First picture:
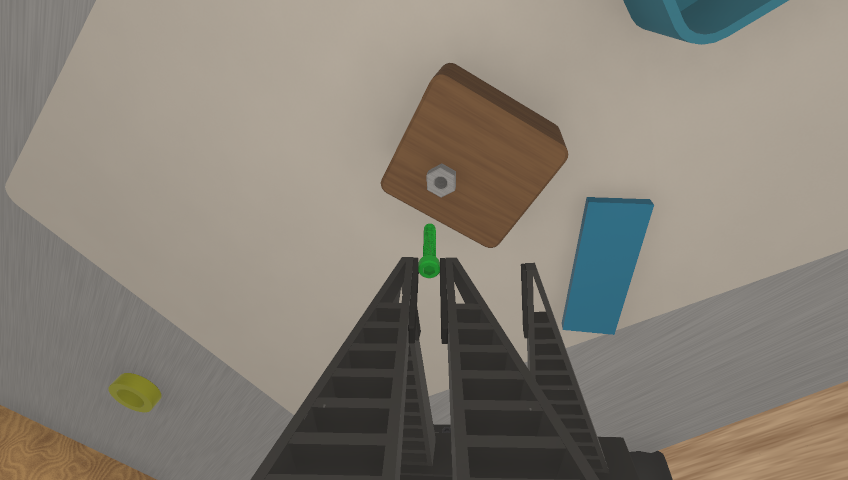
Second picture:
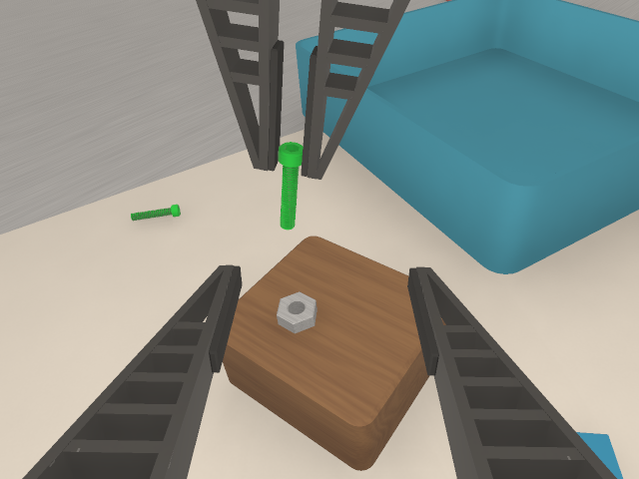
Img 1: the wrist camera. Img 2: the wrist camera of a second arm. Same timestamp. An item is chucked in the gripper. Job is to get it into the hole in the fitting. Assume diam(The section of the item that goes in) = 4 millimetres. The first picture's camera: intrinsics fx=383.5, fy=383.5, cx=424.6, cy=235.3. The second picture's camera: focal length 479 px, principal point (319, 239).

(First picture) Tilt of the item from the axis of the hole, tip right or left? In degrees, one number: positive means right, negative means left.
-9
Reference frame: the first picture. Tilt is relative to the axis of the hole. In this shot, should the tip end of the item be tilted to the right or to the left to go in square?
It should be tilted to the right.
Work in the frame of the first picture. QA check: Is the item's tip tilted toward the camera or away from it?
The tip is tilted 4° away from the camera.
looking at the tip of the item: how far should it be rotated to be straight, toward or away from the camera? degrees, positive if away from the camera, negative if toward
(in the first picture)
-4°
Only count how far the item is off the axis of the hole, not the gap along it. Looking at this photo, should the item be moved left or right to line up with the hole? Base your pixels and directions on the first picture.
It should be moved left.
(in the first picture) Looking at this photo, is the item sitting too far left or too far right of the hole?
It's sitting too far right.
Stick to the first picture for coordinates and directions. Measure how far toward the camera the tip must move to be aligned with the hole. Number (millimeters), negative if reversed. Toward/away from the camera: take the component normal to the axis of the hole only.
0.4
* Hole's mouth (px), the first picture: (440, 183)
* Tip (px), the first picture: (429, 228)
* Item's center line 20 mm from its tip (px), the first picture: (429, 263)
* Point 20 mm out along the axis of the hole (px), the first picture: (432, 206)
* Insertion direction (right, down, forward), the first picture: [0.18, -0.53, 0.83]
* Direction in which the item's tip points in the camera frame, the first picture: [0.02, -0.52, 0.85]
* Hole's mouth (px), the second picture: (296, 306)
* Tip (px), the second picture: (287, 225)
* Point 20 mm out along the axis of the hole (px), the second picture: (289, 260)
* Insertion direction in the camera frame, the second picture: [0.07, 0.75, 0.66]
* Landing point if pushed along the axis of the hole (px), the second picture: (299, 308)
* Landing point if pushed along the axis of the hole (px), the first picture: (443, 185)
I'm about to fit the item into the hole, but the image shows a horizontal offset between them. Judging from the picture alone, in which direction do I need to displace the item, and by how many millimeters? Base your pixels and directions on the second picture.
Left, 1.0 mm.
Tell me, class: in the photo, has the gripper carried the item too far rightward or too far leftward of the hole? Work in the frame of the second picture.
It has carried it too far rightward.
